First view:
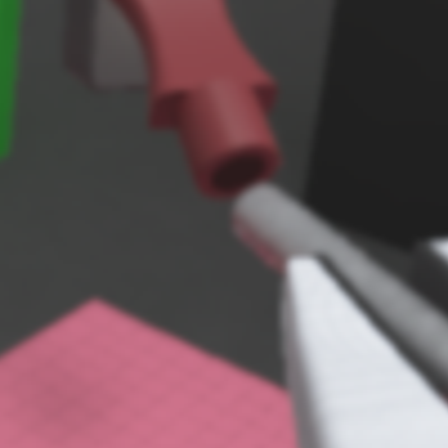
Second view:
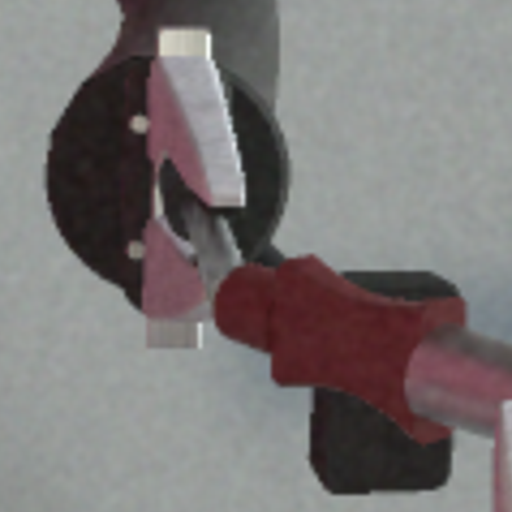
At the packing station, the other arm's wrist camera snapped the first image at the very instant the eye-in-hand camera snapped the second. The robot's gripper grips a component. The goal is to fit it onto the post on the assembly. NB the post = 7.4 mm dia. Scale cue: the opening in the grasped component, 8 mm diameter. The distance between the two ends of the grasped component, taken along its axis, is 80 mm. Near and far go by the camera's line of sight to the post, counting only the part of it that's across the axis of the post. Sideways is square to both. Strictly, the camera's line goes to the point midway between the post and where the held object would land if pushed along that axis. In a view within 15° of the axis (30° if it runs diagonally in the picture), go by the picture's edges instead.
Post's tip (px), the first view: [259, 213]
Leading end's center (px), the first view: [238, 173]
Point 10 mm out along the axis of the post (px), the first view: [227, 187]
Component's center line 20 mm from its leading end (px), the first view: [197, 65]
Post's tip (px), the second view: [231, 296]
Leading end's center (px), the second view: [244, 301]
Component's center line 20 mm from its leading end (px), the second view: [335, 335]
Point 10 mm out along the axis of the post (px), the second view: [238, 315]
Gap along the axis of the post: 14.1 mm
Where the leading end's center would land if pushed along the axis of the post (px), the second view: [234, 276]
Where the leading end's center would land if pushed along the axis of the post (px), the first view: [283, 209]

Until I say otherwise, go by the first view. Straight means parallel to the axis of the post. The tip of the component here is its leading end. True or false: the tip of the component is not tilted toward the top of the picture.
True

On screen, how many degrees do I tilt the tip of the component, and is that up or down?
24°, up

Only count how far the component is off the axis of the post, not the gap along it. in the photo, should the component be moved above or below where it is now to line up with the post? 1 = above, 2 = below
2

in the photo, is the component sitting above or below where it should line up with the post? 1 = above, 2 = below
1

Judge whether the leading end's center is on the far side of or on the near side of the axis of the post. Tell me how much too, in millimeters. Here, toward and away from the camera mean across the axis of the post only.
2.4 mm to the far side

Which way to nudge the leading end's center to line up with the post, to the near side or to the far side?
Near side
